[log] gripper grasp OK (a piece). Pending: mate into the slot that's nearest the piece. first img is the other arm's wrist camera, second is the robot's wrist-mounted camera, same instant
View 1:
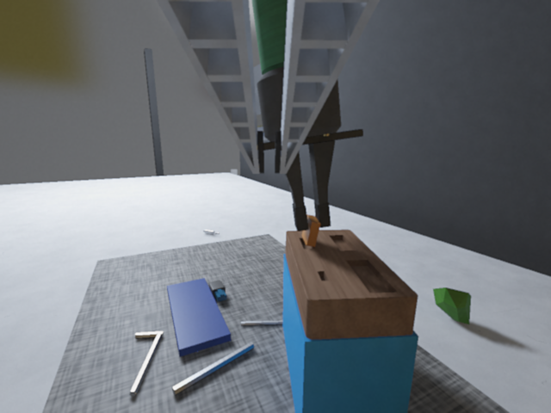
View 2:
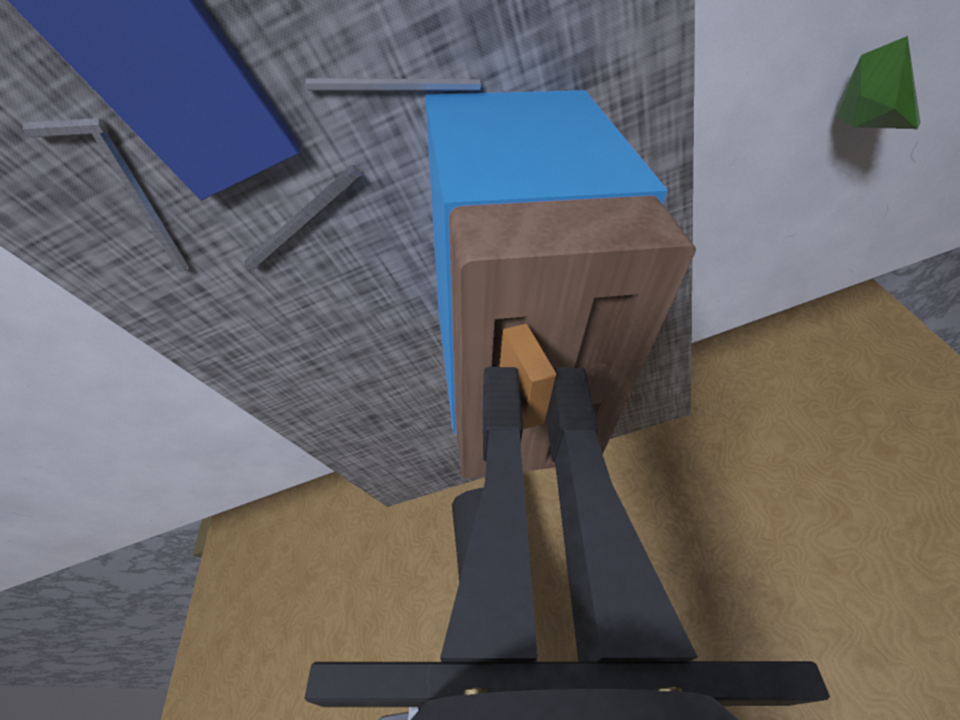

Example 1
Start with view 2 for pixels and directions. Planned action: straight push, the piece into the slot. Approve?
Not yet. Swing the piece's rear end 11 degrees left and 3 degrees closer to the camera, pivoting on its leading end. Then guide it straight in.
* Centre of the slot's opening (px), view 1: (306, 242)
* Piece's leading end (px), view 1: (307, 241)
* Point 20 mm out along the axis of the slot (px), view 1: (307, 221)
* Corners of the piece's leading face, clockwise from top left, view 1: (301, 235), (309, 237), (314, 247), (306, 245)
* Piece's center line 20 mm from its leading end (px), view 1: (313, 220)
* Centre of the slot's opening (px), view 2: (507, 348)
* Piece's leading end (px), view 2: (511, 352)
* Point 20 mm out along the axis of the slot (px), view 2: (520, 397)
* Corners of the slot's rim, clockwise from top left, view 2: (494, 319), (527, 316), (519, 373), (490, 376)
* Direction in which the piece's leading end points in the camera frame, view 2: [-0.33, -0.72, 0.61]
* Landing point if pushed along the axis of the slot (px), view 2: (510, 348)
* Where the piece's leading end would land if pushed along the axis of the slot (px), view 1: (307, 243)

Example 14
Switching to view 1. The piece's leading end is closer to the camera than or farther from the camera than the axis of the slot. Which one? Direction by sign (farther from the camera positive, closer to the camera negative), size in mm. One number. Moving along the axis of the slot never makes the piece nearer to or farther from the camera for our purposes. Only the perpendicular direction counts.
0

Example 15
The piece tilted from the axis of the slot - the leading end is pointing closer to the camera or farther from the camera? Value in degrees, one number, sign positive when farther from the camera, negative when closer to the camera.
-2
